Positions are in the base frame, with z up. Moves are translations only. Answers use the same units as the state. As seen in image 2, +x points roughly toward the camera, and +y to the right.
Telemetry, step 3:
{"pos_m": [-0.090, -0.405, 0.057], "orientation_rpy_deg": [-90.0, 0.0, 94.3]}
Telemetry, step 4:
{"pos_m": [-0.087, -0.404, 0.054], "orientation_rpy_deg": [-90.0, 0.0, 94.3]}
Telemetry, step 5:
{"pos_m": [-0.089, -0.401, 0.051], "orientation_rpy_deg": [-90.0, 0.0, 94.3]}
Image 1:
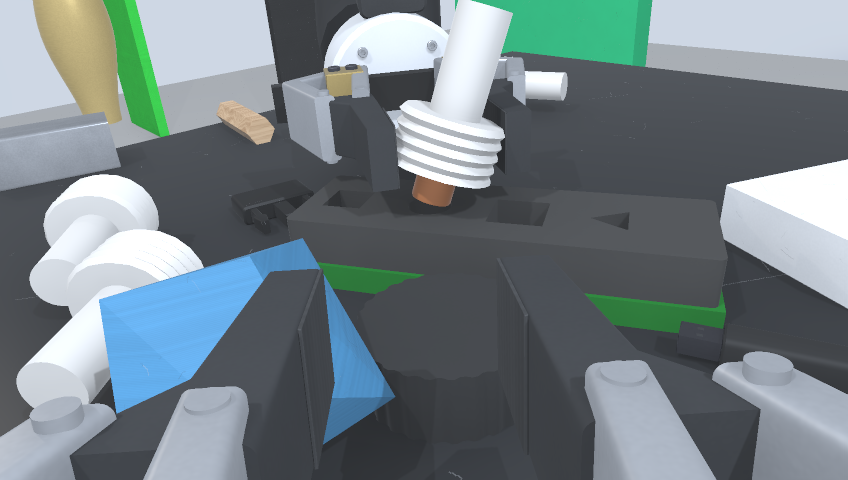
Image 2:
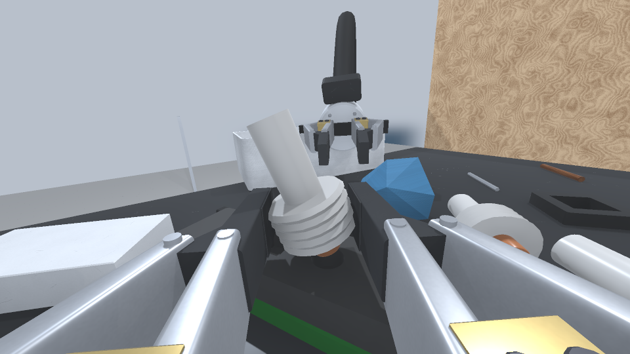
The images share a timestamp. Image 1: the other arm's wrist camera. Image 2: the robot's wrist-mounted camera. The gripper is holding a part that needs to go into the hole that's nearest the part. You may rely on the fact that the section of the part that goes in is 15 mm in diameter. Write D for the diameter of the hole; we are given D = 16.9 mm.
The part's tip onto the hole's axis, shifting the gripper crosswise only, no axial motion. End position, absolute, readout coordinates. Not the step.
[-0.085, -0.401, 0.051]

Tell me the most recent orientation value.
[-90.0, 0.0, 94.3]

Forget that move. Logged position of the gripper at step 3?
[-0.090, -0.405, 0.057]
